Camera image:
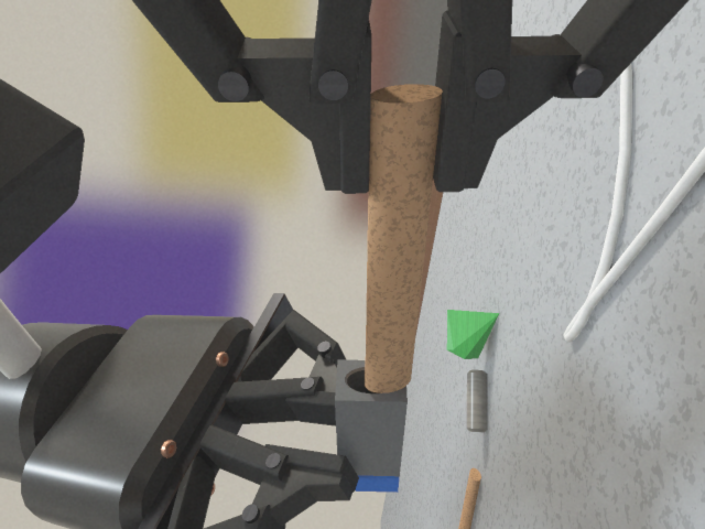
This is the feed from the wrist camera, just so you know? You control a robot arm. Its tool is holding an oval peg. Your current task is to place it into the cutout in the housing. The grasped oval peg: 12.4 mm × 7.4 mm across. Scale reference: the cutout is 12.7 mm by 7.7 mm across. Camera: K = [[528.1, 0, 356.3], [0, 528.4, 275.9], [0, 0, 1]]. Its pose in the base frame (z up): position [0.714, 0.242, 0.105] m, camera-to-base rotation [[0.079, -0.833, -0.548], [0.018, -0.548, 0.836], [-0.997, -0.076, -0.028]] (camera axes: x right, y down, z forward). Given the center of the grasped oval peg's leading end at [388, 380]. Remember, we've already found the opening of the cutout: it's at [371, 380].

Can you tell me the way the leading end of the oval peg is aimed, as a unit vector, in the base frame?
[-0.99, 0.13, -0.08]
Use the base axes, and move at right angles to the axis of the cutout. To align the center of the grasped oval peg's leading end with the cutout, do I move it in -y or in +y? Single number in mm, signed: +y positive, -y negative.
0.2
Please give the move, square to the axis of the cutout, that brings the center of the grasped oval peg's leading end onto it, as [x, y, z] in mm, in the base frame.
[-0.3, 0.2, 4.4]
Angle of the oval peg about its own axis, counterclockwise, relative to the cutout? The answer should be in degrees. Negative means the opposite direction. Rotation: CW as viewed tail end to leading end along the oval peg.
18
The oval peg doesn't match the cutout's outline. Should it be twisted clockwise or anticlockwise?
clockwise
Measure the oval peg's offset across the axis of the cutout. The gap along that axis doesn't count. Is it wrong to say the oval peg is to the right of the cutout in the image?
No
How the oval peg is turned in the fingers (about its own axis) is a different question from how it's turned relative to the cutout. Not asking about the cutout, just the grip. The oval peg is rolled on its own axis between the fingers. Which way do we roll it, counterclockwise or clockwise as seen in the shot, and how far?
Clockwise, 15°
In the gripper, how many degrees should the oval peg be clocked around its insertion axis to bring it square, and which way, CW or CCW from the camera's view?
15° CW
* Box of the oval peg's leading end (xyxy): [364, 368, 411, 393]
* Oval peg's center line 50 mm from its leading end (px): [398, 220]
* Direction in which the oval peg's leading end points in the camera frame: [0.00, 0.76, 0.65]
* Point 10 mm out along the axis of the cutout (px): [372, 354]
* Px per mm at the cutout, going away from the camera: 3.1
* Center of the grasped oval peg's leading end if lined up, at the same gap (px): [371, 379]
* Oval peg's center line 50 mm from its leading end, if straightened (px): [398, 220]
